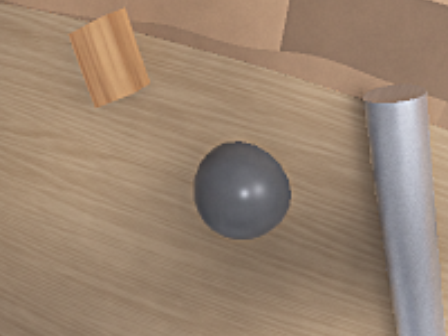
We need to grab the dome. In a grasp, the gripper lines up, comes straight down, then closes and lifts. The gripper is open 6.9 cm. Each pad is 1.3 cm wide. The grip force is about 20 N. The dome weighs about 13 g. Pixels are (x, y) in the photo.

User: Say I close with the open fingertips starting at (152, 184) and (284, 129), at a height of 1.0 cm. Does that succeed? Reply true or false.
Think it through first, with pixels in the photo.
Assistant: Way in: clear.
The fingers overlap it by 0.7 cm from their tips.
They meet a corner or a slope.
That's too steep for friction to hold.
Answer: false
